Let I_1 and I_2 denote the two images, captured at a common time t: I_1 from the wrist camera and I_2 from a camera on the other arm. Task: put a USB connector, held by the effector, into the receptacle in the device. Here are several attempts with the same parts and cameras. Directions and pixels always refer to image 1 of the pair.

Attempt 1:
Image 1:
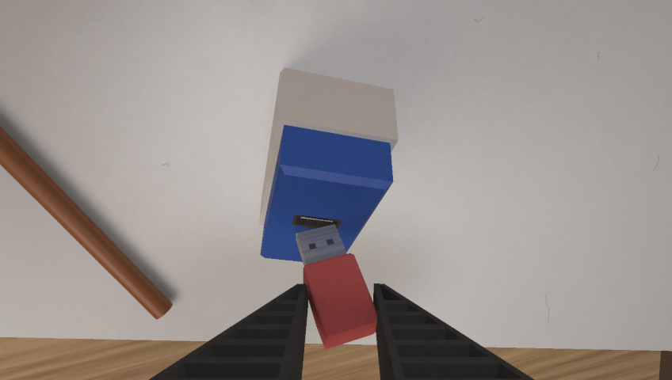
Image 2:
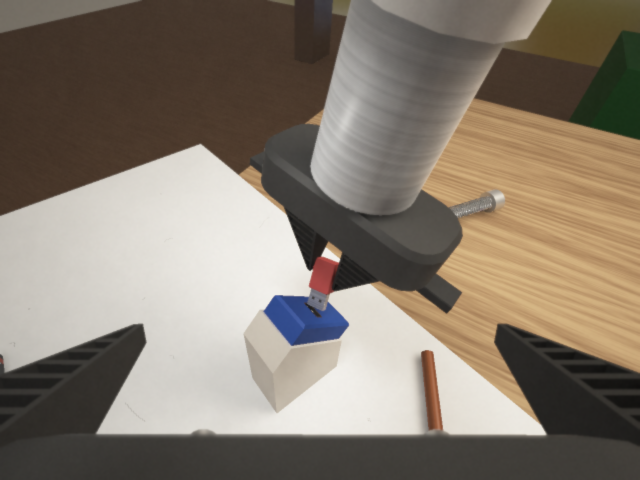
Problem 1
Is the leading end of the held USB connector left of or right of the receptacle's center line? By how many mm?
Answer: Left, 0.2 mm
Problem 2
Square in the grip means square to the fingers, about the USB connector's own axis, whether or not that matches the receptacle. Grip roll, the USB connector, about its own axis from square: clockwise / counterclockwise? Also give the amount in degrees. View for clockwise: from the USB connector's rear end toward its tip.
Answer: Clockwise, 5 deg
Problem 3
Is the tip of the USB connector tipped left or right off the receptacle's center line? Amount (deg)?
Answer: Left, 19 deg

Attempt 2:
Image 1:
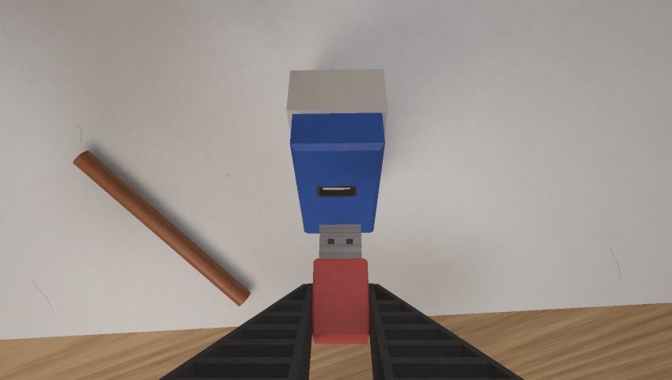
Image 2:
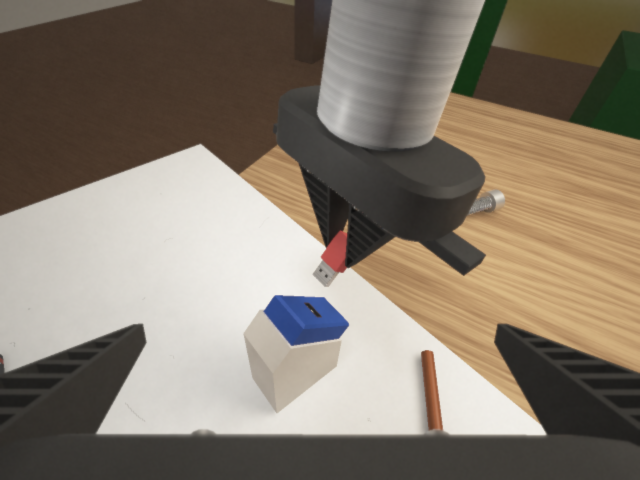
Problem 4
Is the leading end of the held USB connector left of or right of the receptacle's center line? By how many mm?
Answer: Right, 1.1 mm
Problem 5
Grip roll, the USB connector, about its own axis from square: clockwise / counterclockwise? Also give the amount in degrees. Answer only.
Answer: 0 deg
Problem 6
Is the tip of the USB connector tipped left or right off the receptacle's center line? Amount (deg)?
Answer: 0 deg
